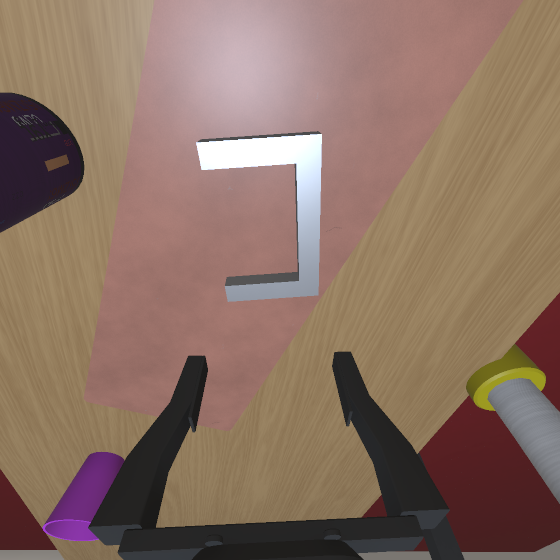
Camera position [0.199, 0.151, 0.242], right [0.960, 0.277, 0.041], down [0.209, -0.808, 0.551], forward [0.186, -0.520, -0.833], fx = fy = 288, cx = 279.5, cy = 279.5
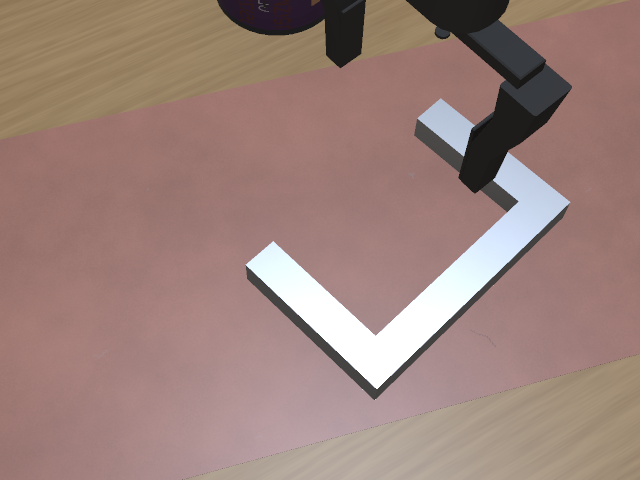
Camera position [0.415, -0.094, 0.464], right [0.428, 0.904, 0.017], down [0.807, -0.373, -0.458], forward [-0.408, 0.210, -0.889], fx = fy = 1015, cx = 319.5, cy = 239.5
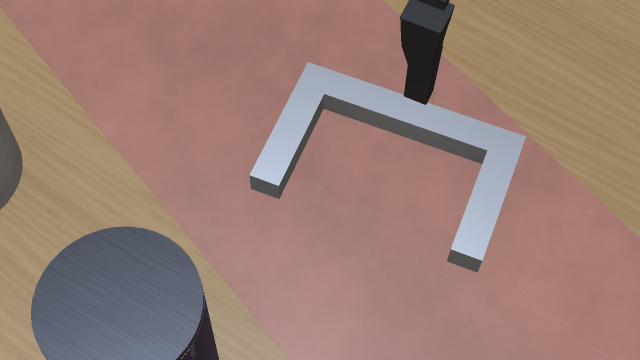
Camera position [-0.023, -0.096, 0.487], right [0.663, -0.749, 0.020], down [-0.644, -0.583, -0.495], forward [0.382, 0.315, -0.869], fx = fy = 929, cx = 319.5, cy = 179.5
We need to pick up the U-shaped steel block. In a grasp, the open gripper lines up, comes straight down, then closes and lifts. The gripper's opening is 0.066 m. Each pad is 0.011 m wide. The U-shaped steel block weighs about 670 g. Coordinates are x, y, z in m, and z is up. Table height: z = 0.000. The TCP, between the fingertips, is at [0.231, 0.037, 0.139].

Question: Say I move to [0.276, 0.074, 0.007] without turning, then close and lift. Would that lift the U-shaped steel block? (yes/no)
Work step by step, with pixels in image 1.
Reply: Open fingertips: [291, 222] and [366, 221]
Their height above the table: 0.007 m
Way in: clear.
The fingers overlap it by 0.010 m from their tips.
Width at the pads: 0.018 m
Once gripped, the pads press on it head-on.
Weight: about 670 g
Center of mass: [282, 226], 0.023 m horizontally from the middle of where it's gripped
The pads can hold that.
Answer: yes

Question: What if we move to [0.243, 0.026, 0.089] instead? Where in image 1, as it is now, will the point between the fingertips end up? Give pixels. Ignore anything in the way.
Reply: [282, 317]

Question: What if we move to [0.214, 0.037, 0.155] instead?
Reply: [236, 381]

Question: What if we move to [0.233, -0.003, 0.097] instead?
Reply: [258, 352]

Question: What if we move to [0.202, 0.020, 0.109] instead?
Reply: [217, 334]
